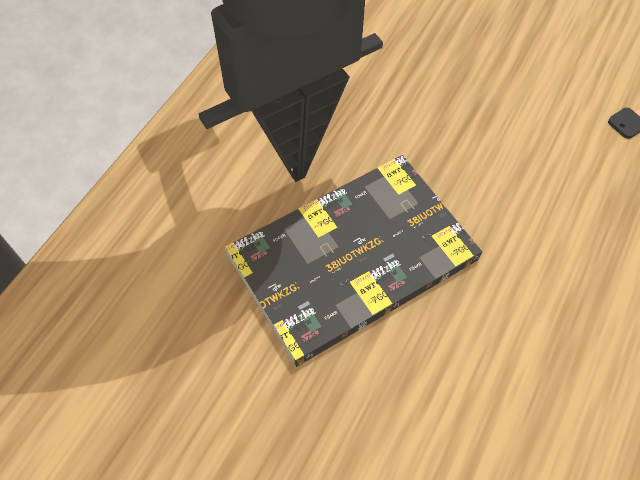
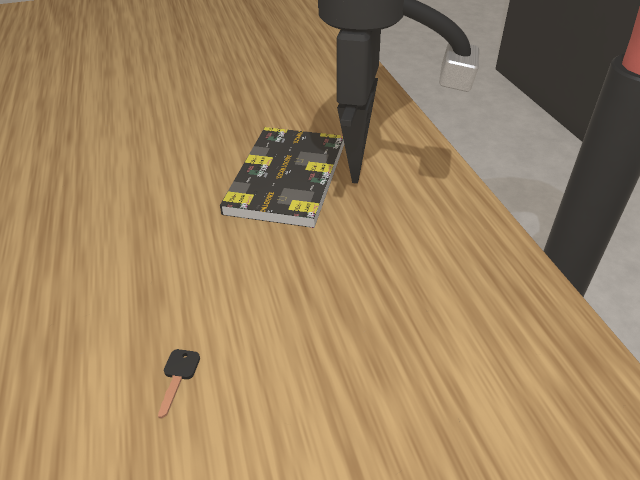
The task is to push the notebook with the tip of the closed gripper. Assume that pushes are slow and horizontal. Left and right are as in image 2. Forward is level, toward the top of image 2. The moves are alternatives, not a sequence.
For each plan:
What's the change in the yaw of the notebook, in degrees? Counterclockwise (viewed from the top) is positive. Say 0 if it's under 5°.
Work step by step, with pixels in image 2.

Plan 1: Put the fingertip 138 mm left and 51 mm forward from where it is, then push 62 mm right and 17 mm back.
Center of mass: (287, 172)
Path: (228, 155) to (283, 163)
Looking along the push, its line passes 16 mm left of the center of mass.
Pushing on the left turns it clockwise.
Answer: -11

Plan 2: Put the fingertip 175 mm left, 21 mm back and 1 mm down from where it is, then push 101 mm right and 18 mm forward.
Center of mass: (287, 172)
Path: (183, 197) to (283, 185)
Looking along the push, its line passes 20 mm right of the center of mass.
Pushing on the right turns it counterclockwise.
Answer: 17

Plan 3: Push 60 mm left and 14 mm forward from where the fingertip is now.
Center of mass: (287, 172)
Path: (355, 181) to (297, 174)
The line of the push goes through the center of mass.
That leaves almost no lever to turn it.
Answer: 0
